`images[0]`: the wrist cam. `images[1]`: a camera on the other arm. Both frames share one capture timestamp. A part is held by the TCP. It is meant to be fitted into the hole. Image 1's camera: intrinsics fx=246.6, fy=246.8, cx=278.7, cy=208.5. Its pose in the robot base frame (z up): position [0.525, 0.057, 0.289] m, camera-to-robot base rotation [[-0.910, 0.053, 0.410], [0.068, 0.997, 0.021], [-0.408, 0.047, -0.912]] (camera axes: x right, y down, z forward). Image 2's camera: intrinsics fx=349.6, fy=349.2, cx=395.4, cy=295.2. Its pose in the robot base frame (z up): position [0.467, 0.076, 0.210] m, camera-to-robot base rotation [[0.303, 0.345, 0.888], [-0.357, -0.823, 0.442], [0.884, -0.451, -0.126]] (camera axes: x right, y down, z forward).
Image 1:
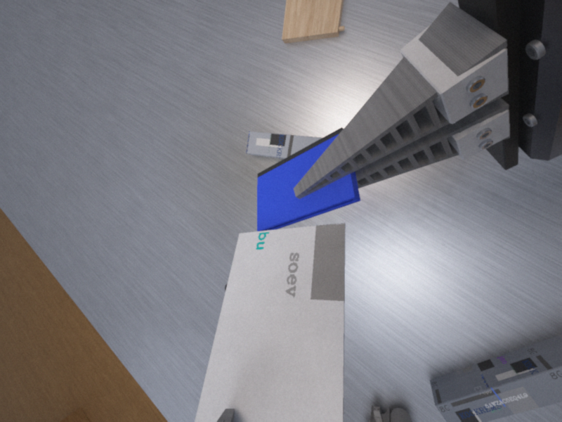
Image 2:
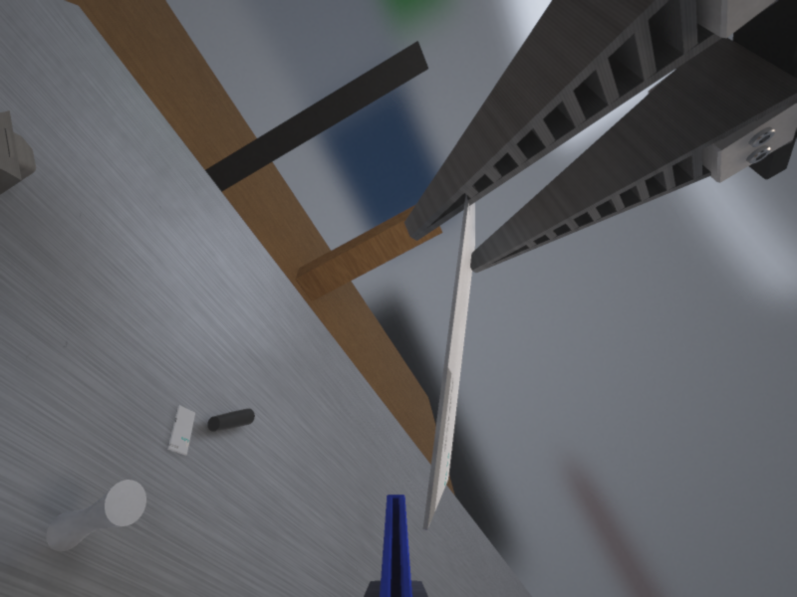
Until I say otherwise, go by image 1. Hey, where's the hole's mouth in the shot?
(302, 218)
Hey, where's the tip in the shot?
(286, 228)
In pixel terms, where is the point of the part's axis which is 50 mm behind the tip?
(269, 353)
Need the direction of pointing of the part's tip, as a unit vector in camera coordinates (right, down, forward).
[0.14, -0.86, 0.48]
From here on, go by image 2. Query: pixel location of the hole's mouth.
(395, 535)
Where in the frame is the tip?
(438, 497)
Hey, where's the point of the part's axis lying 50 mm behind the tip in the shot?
(461, 312)
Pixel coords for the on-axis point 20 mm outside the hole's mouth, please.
(395, 450)
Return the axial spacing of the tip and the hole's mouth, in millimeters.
8.1 mm
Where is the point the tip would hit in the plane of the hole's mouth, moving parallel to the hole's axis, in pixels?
(439, 532)
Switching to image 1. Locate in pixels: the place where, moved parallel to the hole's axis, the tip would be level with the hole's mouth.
(285, 212)
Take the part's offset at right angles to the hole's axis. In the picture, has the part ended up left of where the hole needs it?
Yes
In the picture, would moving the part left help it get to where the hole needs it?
No
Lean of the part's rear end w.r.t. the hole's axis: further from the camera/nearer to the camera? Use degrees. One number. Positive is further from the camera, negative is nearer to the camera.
-5
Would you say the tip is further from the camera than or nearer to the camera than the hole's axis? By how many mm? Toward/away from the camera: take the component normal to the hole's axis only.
nearer, 8.0 mm
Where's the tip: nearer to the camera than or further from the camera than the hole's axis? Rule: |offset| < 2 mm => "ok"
nearer
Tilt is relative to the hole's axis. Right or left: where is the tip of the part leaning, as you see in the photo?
right
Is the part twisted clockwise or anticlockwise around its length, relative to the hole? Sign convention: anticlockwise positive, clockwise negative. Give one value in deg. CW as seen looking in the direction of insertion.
-13
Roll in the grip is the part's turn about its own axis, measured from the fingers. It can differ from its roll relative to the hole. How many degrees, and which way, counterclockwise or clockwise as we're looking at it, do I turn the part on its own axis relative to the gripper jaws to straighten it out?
28 degrees clockwise
